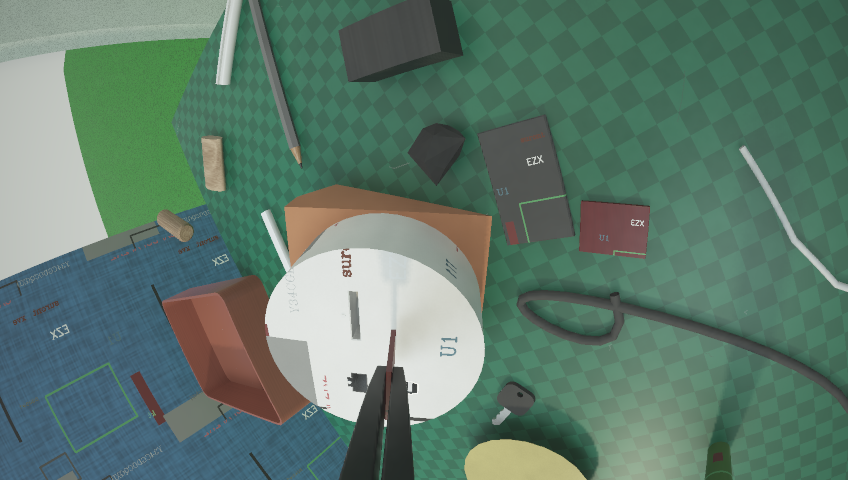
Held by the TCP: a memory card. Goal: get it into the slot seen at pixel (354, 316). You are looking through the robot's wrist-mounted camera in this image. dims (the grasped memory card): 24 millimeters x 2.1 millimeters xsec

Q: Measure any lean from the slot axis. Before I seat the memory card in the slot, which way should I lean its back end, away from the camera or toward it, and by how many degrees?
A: Away from the camera, by 7 degrees.

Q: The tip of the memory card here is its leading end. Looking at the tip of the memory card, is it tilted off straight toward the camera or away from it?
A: Away

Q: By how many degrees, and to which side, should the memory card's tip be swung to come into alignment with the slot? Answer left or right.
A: 3 degrees, right

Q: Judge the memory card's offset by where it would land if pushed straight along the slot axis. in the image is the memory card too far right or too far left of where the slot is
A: too far right

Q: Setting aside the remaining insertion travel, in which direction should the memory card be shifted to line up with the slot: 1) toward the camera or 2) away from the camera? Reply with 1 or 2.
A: 1

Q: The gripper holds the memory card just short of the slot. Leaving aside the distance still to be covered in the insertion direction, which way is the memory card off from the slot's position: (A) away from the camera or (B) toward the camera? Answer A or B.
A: A
